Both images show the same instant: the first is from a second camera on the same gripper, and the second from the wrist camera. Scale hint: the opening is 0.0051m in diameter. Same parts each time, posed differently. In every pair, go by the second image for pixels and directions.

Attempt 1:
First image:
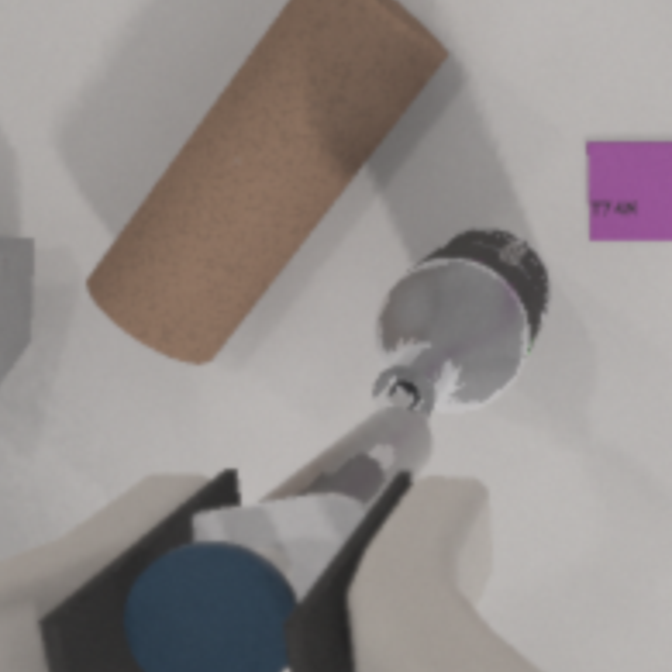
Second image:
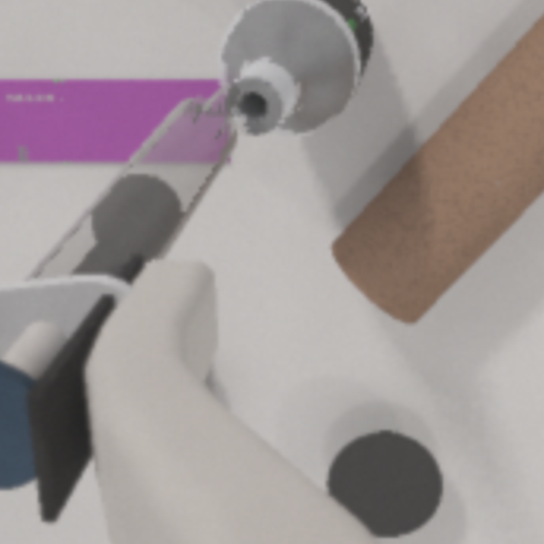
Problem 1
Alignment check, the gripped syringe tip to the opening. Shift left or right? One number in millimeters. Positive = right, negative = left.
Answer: +2.8
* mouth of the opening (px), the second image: (253, 106)

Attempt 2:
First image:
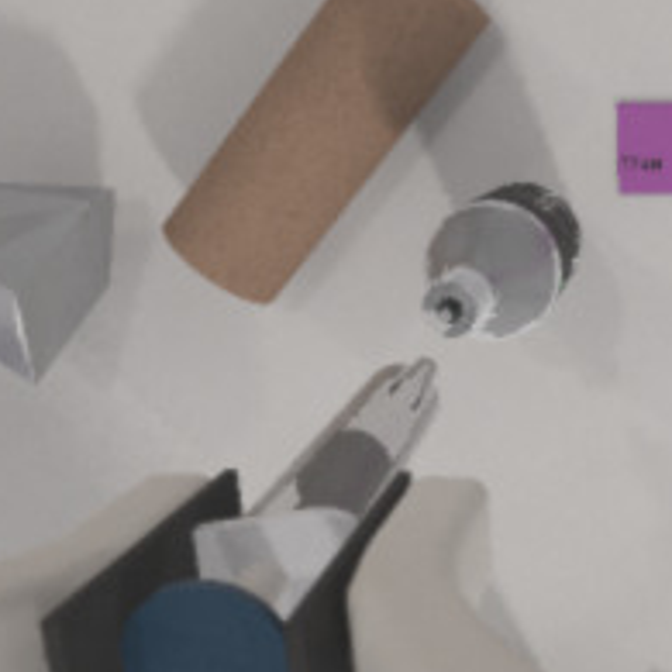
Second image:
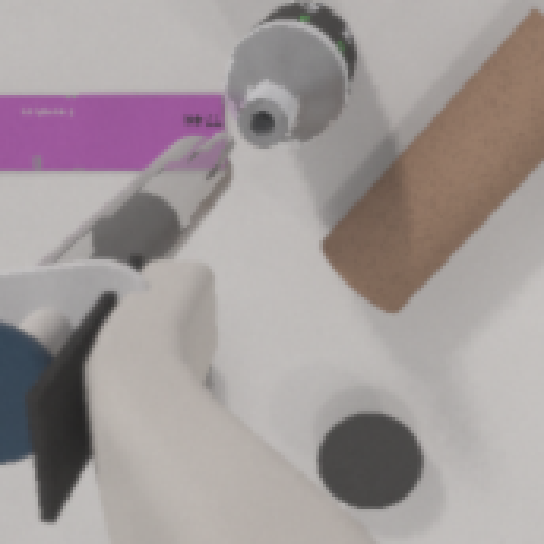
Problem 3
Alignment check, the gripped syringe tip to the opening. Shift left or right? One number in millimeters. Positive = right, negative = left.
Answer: +2.5
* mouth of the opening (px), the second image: (262, 123)

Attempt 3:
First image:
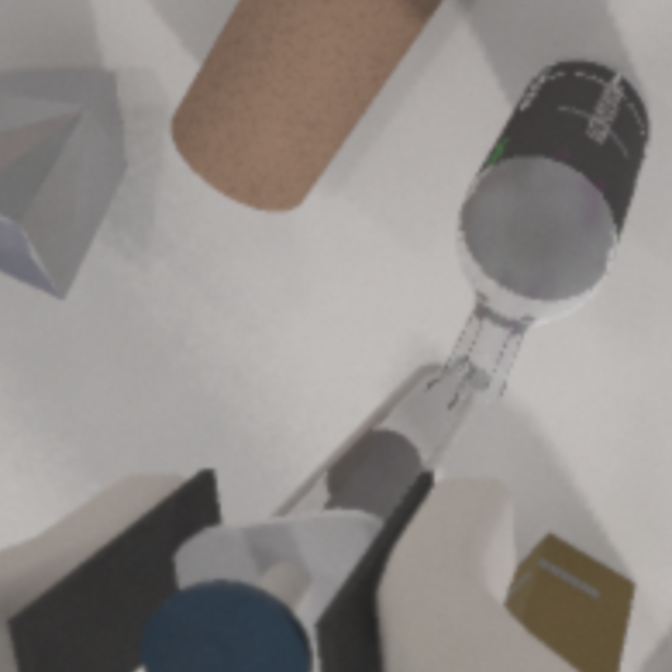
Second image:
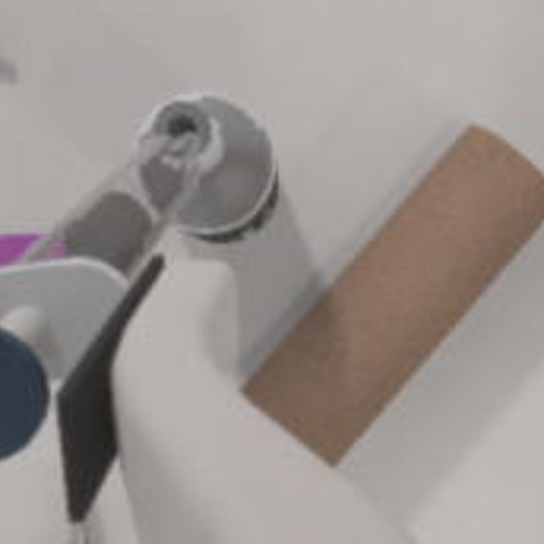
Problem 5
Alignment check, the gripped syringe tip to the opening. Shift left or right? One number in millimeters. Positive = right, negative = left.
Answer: -1.4
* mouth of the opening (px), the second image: (181, 129)

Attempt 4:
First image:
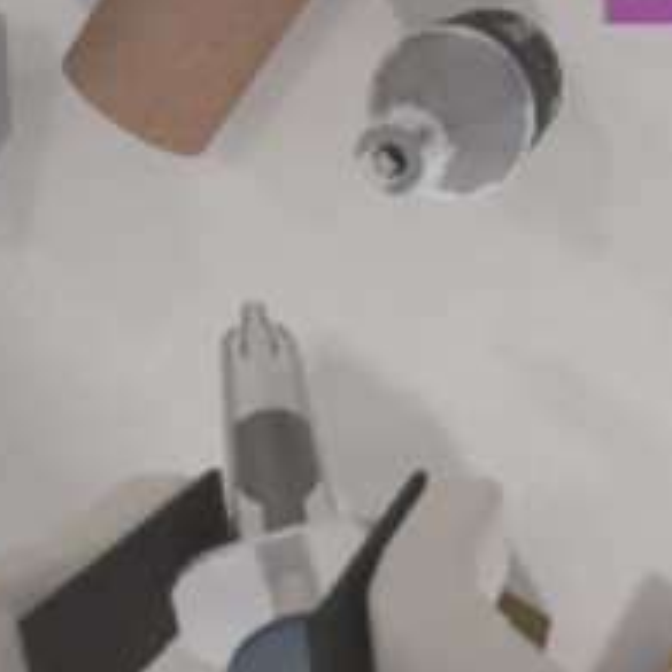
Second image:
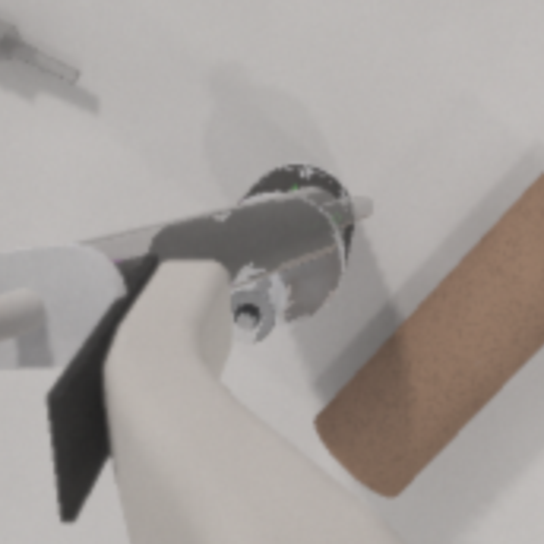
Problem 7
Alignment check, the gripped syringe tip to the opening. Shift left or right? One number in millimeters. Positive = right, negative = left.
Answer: -21.1
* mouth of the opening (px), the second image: (247, 316)

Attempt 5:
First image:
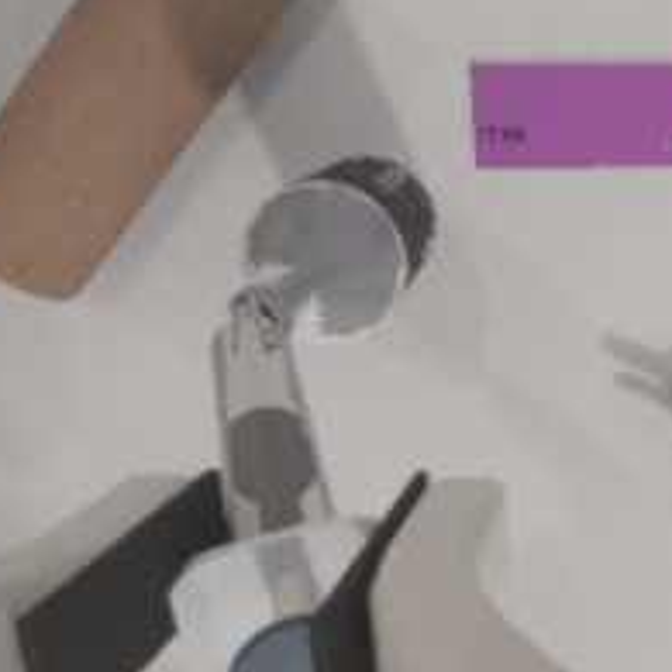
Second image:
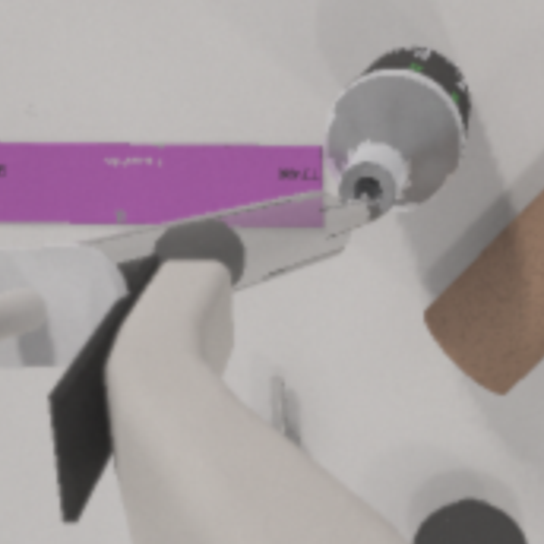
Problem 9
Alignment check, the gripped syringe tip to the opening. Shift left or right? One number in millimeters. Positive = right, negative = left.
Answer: -0.9
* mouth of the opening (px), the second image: (367, 191)

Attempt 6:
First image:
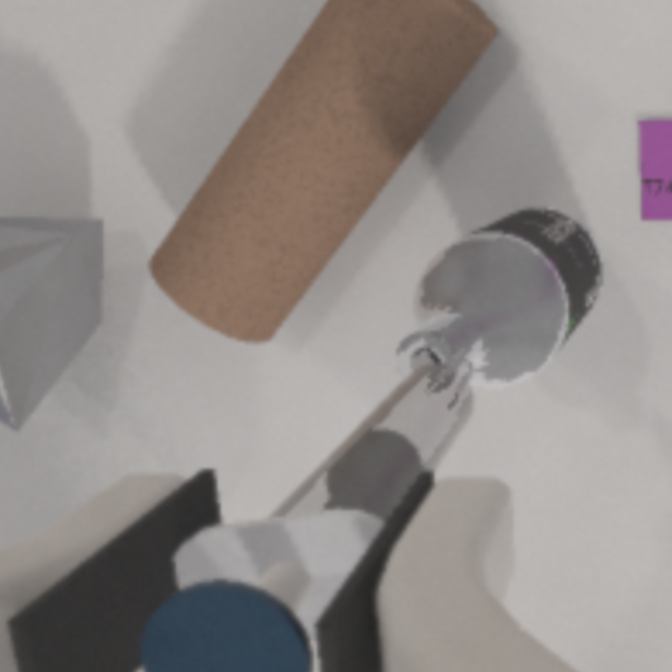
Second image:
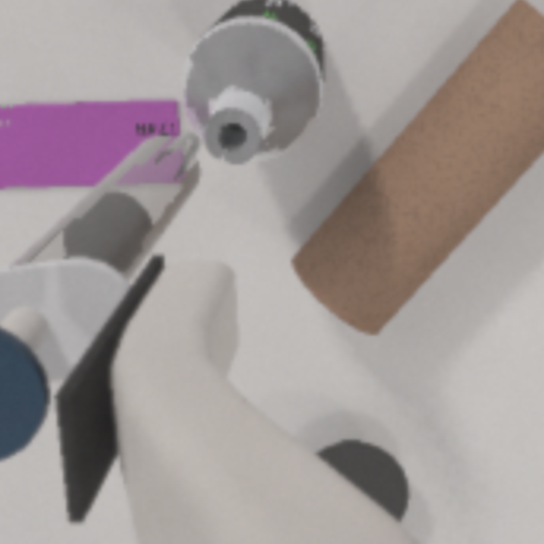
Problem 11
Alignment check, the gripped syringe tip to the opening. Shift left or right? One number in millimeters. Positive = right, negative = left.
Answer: +6.9
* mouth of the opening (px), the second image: (232, 137)
